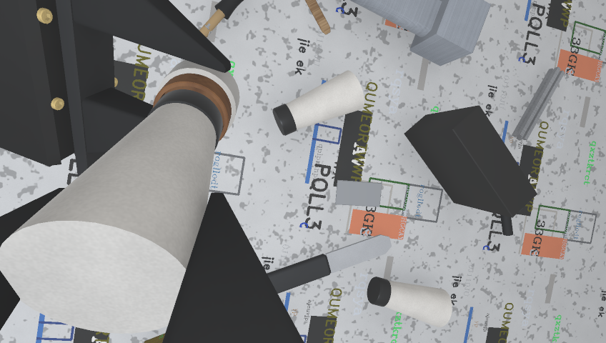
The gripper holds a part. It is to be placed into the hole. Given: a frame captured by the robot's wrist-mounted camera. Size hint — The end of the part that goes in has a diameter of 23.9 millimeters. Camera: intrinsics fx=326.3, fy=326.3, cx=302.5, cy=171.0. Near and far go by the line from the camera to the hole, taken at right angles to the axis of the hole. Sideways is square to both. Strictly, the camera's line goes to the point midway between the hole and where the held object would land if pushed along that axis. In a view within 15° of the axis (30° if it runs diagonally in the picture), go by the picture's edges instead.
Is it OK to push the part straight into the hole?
Yes. It's lined up and straight, so push it straight in.
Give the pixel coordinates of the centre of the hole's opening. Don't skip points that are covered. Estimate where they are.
[191, 117]
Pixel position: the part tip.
[190, 119]
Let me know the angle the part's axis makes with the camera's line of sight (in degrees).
31°
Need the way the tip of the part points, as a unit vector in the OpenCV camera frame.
[-0.04, -0.58, 0.81]
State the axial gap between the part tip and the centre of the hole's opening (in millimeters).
1.6 mm
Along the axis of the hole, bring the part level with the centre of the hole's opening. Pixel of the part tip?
[191, 117]
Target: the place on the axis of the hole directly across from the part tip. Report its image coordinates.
[190, 119]
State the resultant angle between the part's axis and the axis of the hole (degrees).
0°
